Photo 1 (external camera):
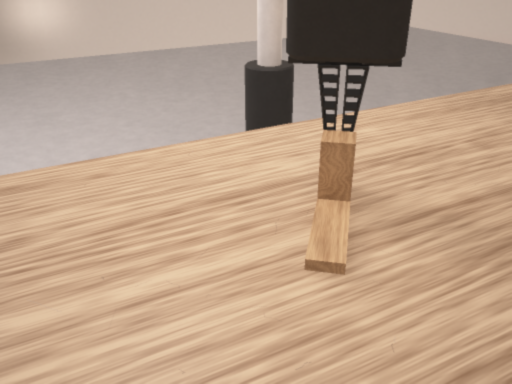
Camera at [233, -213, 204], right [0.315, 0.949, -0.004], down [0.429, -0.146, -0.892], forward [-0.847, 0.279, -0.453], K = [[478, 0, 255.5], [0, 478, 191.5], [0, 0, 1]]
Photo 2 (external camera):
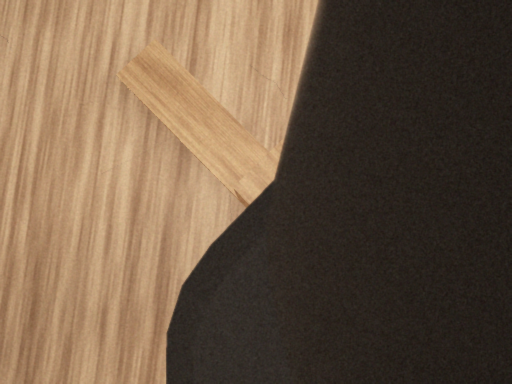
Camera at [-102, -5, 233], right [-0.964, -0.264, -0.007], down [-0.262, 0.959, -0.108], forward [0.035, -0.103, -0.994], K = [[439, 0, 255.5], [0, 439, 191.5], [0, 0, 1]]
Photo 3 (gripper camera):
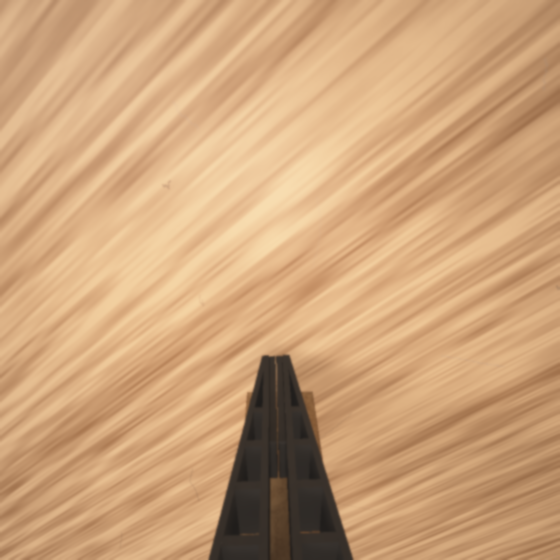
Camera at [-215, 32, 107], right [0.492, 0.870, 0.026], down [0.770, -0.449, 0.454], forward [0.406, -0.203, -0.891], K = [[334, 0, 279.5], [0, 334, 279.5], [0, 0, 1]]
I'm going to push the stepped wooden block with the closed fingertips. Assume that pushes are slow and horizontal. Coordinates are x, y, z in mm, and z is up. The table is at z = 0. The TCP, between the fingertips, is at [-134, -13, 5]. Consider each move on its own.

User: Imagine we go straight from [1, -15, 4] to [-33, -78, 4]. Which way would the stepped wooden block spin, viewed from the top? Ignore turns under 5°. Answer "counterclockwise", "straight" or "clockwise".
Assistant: clockwise

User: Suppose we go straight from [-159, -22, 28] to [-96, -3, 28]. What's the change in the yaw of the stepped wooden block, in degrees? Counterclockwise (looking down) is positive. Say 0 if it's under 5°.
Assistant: -18

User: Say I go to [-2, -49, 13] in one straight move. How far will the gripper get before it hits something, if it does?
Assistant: About 6 mm

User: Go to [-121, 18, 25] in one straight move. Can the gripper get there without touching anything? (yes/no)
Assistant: yes
